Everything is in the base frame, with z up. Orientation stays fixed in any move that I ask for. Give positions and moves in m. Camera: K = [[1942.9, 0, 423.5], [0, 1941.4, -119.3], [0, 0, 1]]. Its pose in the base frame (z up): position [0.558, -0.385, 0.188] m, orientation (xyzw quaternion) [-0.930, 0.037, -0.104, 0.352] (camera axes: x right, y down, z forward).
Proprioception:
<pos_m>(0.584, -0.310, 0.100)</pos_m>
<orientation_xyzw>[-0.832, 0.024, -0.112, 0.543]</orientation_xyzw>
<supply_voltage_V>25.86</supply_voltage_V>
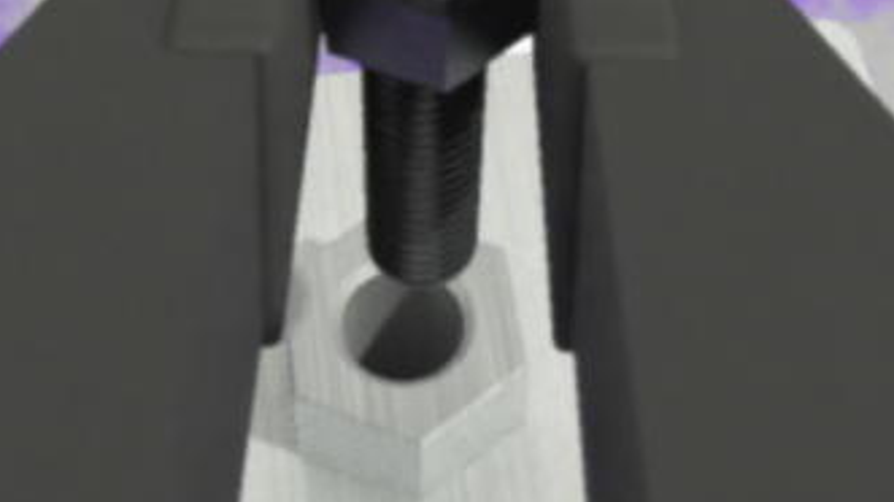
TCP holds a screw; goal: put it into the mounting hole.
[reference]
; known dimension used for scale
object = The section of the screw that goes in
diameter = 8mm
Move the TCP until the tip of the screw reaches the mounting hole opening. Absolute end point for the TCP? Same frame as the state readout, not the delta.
(0.586, -0.307, 0.083)
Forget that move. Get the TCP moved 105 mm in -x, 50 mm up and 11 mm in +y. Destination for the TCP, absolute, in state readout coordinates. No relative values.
(0.479, -0.299, 0.150)
